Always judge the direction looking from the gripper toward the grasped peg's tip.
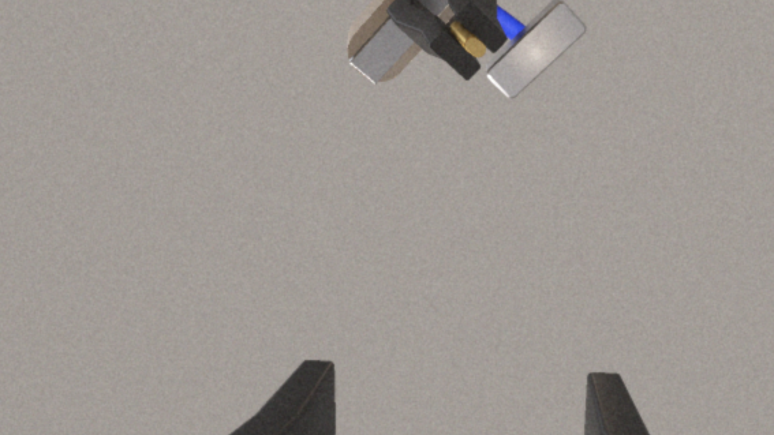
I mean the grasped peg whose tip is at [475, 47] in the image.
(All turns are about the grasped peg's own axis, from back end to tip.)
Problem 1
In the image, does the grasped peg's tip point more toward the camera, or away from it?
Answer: toward
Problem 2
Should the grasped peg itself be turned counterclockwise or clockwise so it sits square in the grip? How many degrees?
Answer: counterclockwise, 5 deg
